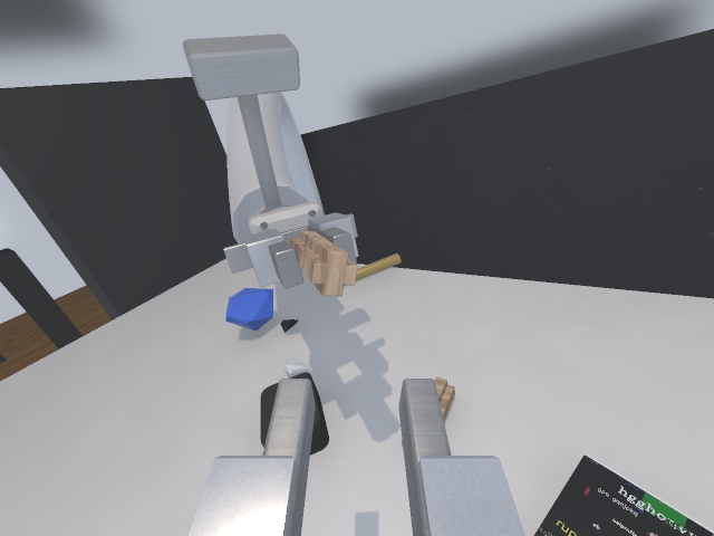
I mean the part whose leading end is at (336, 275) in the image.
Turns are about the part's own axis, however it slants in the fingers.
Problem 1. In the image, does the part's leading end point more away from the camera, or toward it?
Toward
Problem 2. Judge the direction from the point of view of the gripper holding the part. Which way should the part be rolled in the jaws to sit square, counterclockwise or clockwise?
Clockwise
